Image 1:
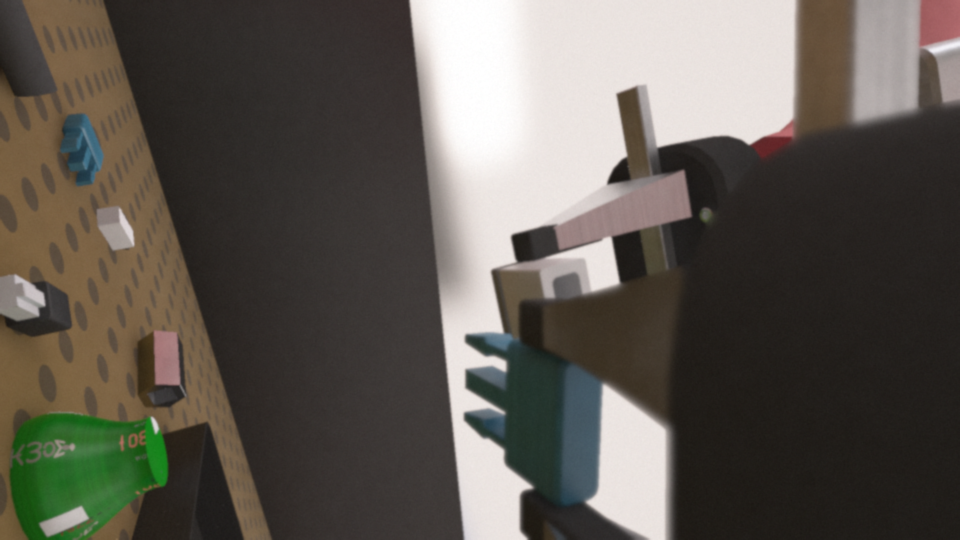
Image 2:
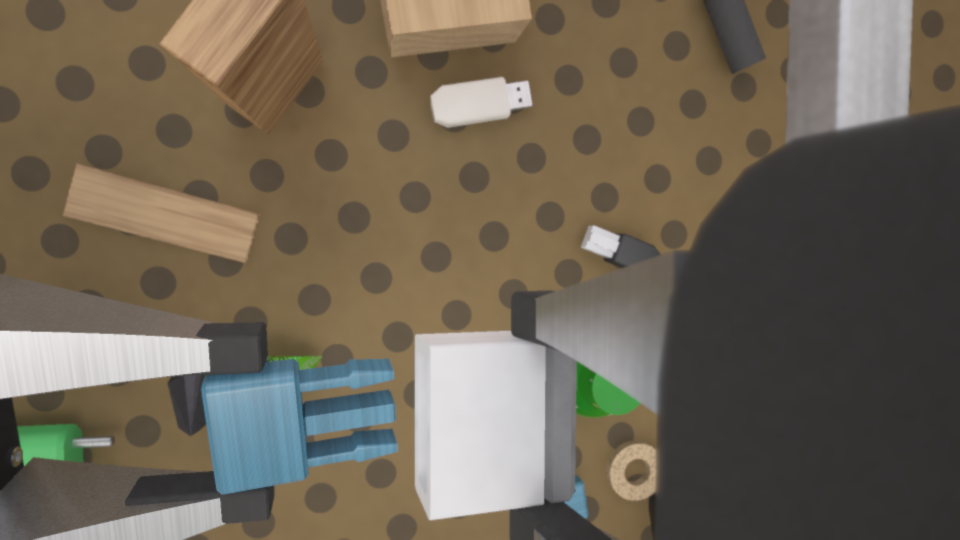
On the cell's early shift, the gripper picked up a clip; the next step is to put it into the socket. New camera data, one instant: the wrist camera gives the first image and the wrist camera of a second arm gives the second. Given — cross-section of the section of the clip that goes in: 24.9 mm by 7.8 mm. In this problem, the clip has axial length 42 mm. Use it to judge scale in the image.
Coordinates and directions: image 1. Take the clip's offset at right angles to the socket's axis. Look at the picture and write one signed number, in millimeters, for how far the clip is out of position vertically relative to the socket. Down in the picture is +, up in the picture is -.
+20 mm
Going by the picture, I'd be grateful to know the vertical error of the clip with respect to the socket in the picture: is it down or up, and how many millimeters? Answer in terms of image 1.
Down, 20 mm
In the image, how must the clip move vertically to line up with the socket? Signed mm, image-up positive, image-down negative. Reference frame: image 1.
+20 mm
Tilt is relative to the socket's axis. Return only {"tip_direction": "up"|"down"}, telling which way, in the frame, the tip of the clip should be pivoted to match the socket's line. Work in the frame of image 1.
{"tip_direction": "down"}
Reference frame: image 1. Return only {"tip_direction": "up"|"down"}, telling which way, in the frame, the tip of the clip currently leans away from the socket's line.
{"tip_direction": "up"}
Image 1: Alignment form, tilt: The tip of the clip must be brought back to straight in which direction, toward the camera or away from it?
The tip must be brought back 2° away from the camera.
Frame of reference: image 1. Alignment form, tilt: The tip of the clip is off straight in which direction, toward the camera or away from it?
The tip is off straight by 2° toward the camera.
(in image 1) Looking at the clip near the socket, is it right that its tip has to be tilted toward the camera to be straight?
No
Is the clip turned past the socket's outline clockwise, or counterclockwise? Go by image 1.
clockwise
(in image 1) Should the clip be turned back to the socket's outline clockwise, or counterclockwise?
counterclockwise
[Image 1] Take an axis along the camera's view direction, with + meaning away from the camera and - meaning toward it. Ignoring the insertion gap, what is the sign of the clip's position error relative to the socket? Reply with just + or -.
-
